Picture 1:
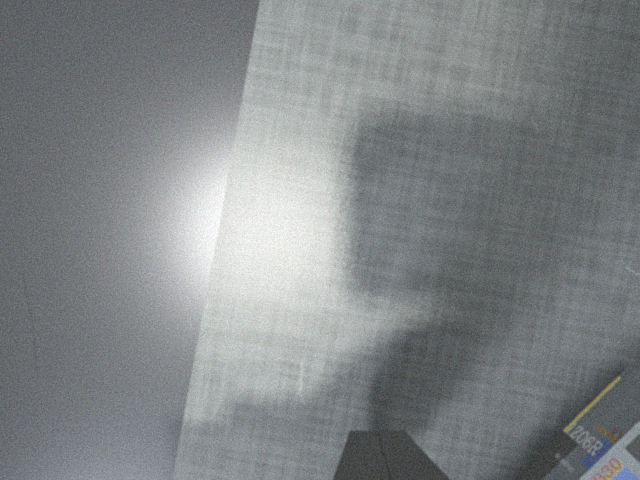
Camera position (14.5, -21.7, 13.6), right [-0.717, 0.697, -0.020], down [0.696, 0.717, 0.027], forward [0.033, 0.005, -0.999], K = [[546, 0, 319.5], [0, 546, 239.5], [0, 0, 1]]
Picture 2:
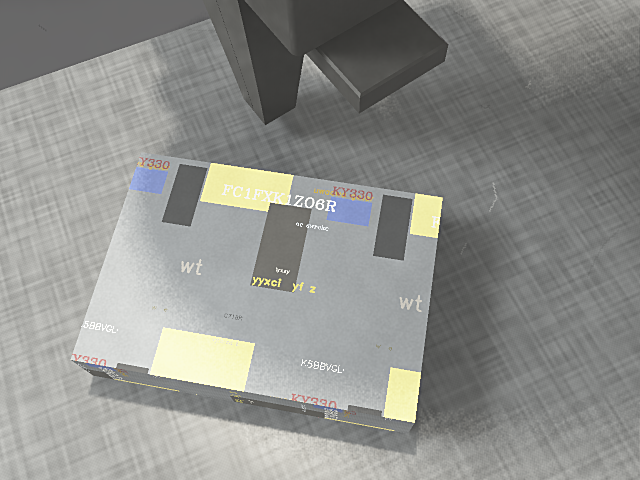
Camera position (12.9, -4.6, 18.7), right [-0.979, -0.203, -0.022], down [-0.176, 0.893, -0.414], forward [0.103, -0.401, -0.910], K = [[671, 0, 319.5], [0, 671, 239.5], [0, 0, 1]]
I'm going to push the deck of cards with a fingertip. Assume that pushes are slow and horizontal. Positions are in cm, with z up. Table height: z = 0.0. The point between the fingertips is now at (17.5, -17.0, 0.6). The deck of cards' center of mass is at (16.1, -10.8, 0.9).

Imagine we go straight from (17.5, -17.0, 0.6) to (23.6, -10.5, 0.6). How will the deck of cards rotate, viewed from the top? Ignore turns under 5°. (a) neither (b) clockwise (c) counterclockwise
c
